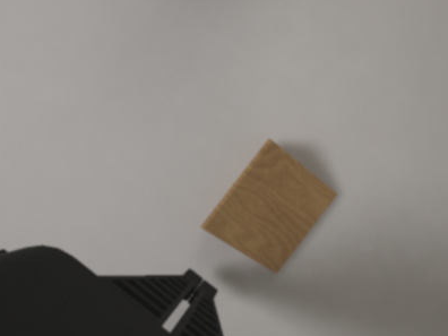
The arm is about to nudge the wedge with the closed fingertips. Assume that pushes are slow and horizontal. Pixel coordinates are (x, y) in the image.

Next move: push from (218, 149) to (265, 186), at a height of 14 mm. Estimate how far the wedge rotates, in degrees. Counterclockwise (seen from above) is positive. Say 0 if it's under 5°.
-13
